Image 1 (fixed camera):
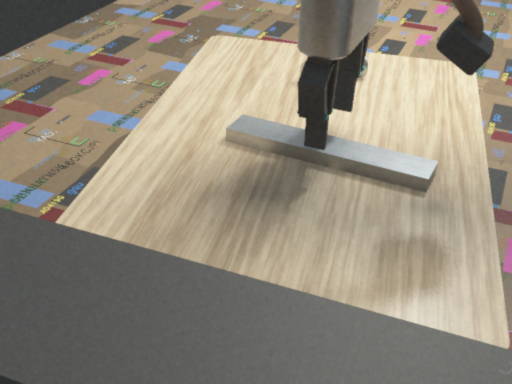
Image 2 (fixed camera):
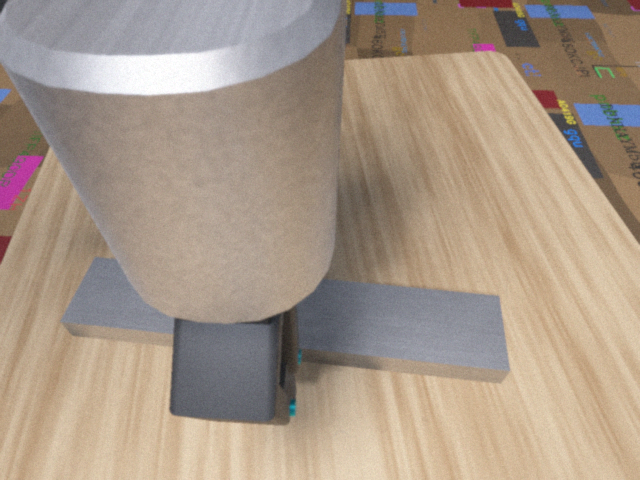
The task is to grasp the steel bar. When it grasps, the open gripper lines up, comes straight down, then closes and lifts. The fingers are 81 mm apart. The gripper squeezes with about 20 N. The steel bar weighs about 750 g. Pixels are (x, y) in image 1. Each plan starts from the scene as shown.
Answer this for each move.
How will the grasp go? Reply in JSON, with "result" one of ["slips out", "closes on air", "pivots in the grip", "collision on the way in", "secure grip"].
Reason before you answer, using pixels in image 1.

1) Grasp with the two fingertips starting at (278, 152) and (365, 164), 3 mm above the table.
Way in: a finger hits the steel bar at (373, 151).
Answer: {"result": "collision on the way in"}

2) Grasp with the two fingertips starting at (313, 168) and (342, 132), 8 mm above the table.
Way in: clear.
The fingers overlap it by 6 mm from their tips.
Width at the pads: 36 mm
Once gripped, the pads press on it head-on.
Weight: about 750 g
Center of mass: (328, 150), 0 mm horizontally from the middle of where it's gripped
The pads can hold that.
Answer: {"result": "secure grip"}

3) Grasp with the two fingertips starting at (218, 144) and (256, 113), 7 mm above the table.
Way in: clear.
The fingers overlap it by 6 mm from their tips.
Width at the pads: 36 mm
Once gripped, the pads press on it head-on.
Weight: about 750 g
Center of mass: (328, 150), 93 mm horizontally from the middle of where it's gripped
That's more twist than the pads can resist.
Answer: {"result": "pivots in the grip"}

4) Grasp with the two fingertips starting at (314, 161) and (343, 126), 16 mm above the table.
Way in: clear.
Between the pads: nothing. They close 2 mm short of it.
Answer: {"result": "closes on air"}

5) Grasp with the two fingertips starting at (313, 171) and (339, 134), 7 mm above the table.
Way in: clear.
The fingers overlap it by 6 mm from their tips.
Width at the pads: 36 mm
Once gripped, the pads press on it head-on.
Weight: about 750 g
Center of mass: (328, 150), 1 mm horizontally from the middle of where it's gripped
The pads can hold that.
Answer: {"result": "secure grip"}

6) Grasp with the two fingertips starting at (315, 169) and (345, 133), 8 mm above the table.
Way in: clear.
The fingers overlap it by 6 mm from their tips.
Width at the pads: 36 mm
Once gripped, the pads press on it head-on.
Weight: about 750 g
Center of mass: (328, 150), 3 mm horizontally from the middle of where it's gripped
The pads can hold that.
Answer: {"result": "secure grip"}

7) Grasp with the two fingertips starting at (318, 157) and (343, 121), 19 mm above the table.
Way in: clear.
Between the pads: nothing. They close 6 mm short of it.
Answer: {"result": "closes on air"}

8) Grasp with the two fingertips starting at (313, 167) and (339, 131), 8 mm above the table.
Way in: clear.
The fingers overlap it by 6 mm from their tips.
Width at the pads: 37 mm
Once gripped, the pads press on it head-on.
Weight: about 750 g
Center of mass: (328, 150), 2 mm horizontally from the middle of where it's gripped
The pads can hold that.
Answer: {"result": "secure grip"}
